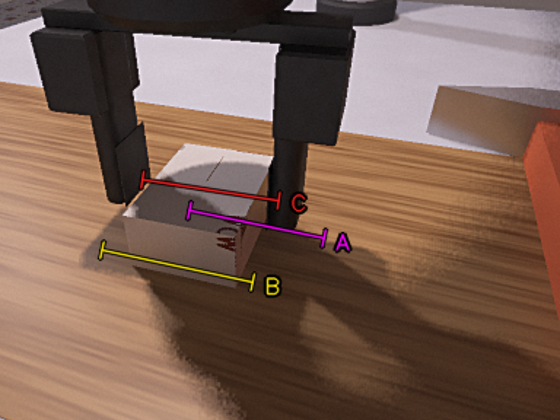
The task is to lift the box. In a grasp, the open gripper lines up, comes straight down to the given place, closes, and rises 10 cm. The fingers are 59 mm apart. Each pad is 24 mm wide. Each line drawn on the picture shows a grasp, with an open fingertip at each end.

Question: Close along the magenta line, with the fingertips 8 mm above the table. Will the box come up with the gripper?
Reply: No.
